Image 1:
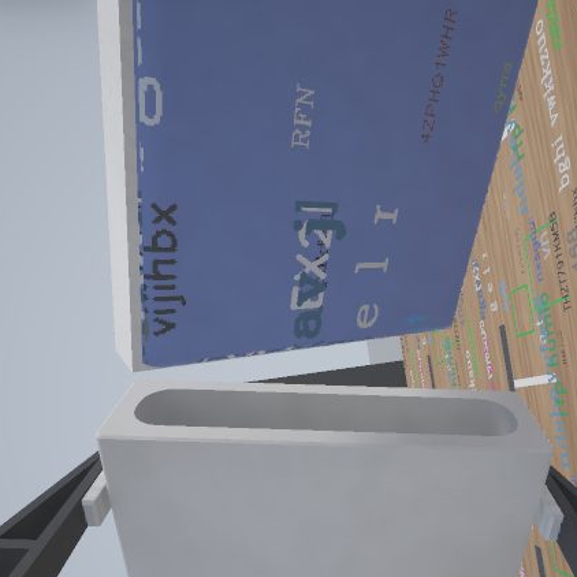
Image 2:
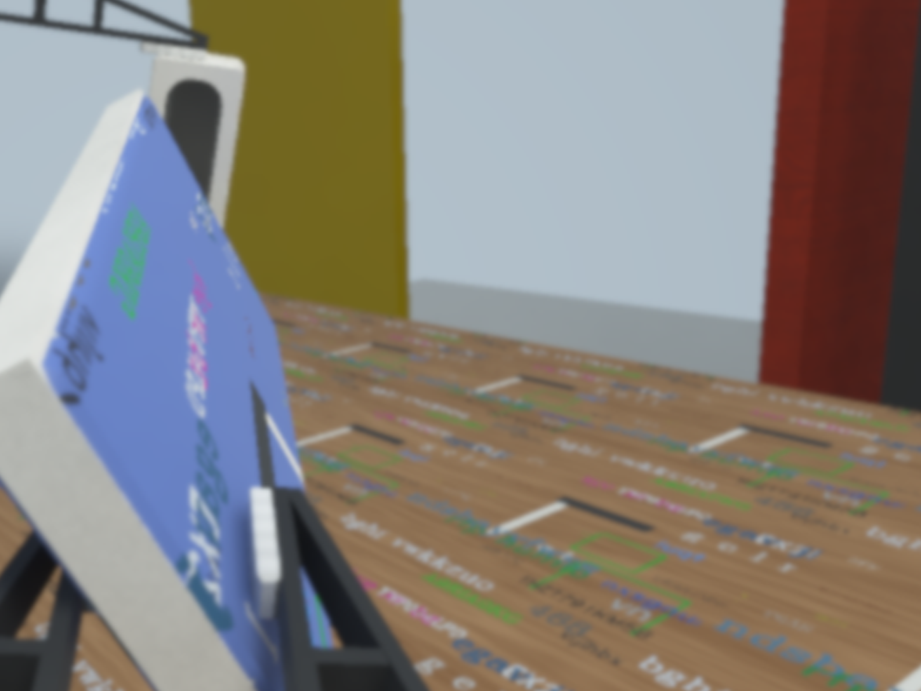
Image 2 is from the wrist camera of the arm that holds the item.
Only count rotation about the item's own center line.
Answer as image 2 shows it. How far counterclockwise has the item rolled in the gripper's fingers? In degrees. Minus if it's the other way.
30
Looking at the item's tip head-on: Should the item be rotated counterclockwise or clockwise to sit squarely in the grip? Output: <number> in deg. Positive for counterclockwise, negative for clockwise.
30
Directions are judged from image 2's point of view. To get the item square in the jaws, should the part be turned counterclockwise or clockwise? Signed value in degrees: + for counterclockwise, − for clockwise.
-30
